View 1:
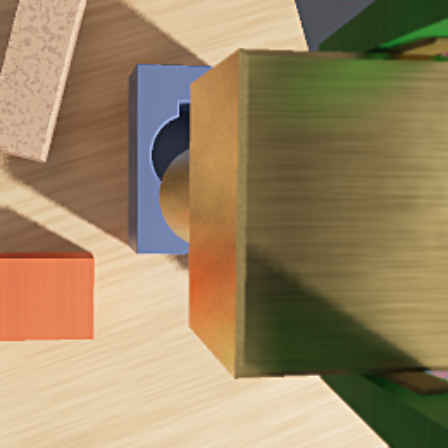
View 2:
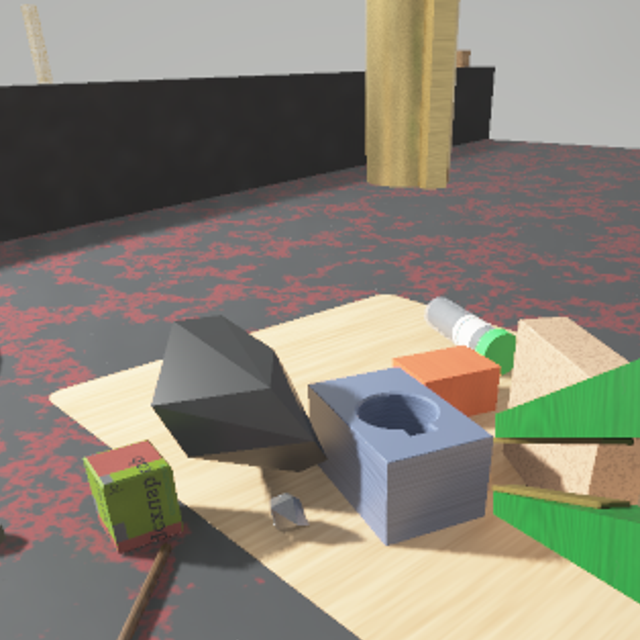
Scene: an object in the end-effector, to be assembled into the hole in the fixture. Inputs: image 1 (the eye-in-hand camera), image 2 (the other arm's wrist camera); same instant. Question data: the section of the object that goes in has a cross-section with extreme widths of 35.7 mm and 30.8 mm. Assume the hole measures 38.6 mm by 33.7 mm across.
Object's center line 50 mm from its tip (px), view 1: [255, 201]
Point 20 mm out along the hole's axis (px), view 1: [201, 153]
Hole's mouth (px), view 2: [397, 409]
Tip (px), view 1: [210, 196]
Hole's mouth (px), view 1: [192, 155]
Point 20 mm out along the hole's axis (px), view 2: [398, 364]
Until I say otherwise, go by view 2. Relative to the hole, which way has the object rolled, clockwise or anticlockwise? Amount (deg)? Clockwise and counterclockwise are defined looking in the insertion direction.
0°
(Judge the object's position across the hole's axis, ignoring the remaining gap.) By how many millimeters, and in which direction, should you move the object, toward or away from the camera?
18 mm toward the camera
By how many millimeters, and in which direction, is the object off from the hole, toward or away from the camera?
18 mm away from the camera
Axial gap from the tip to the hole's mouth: 85 mm
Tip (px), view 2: [407, 180]
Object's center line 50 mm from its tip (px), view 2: [412, 15]
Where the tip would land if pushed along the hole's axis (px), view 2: [401, 391]
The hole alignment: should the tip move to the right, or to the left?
Left
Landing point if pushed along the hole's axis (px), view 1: [168, 191]
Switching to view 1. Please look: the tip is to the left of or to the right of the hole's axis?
Left
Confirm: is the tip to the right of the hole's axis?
No
